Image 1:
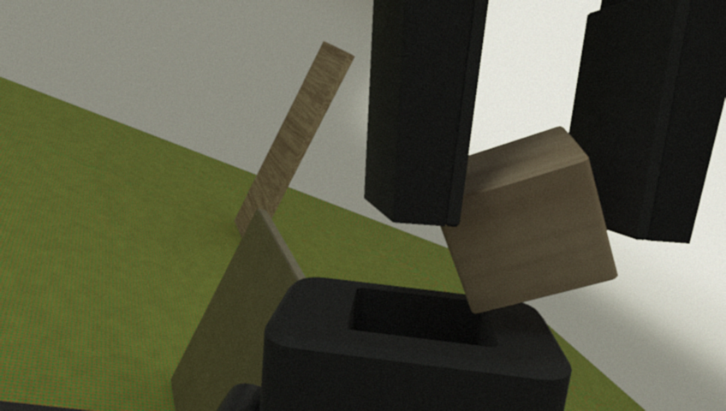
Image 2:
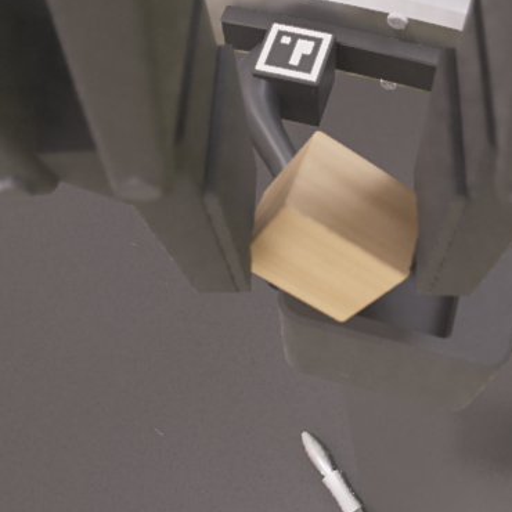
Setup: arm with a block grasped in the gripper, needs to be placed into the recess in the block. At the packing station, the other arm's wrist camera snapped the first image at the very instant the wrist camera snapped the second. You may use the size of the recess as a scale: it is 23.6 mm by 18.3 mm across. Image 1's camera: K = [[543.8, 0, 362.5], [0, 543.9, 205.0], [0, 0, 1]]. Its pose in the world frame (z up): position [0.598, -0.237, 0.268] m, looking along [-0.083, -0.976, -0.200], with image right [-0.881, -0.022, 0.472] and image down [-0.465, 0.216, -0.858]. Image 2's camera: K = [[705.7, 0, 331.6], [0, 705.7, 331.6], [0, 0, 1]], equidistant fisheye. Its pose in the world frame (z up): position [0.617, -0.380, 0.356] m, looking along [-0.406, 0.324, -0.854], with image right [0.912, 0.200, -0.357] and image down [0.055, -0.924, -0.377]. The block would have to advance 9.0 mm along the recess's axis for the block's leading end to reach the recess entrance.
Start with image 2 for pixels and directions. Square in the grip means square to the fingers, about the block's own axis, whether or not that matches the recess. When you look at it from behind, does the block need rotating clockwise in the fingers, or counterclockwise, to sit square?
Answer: counterclockwise
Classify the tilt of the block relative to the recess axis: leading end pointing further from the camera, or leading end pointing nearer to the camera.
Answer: nearer
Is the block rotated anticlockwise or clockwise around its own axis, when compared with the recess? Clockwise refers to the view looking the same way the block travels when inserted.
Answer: clockwise
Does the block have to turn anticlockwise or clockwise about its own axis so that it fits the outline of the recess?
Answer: anticlockwise
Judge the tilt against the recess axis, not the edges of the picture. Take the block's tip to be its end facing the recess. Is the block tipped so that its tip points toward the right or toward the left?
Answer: Its tip points toward the left.
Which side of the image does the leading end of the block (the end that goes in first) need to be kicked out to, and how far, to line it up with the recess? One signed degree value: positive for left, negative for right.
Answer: -27°
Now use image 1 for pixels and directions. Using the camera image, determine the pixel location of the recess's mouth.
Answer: (420, 314)
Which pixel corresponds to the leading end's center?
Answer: (534, 269)
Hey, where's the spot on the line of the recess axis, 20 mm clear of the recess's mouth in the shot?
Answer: (435, 199)
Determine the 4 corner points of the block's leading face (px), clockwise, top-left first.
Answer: (466, 262), (589, 228), (620, 279), (472, 316)
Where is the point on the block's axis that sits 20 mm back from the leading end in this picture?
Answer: (501, 165)
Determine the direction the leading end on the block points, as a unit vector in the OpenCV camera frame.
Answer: [0.37, 0.87, 0.33]
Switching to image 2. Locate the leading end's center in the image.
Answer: (303, 255)
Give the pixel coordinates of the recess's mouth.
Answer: (401, 281)
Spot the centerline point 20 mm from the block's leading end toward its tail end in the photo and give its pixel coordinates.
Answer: (360, 202)
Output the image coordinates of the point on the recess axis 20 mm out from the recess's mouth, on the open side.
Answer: (414, 235)
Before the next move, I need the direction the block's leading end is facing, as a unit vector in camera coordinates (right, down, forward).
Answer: [-0.49, 0.33, 0.81]
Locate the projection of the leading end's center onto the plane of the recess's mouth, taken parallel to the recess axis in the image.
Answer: (304, 274)
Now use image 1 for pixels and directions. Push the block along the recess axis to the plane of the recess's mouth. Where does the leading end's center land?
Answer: (526, 318)
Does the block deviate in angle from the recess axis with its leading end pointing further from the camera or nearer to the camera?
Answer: further
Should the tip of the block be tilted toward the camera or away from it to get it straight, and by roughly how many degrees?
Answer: Toward the camera, 15°
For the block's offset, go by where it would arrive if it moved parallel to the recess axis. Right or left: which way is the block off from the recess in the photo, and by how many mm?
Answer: Right, 17.6 mm
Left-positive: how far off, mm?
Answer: -17.6 mm
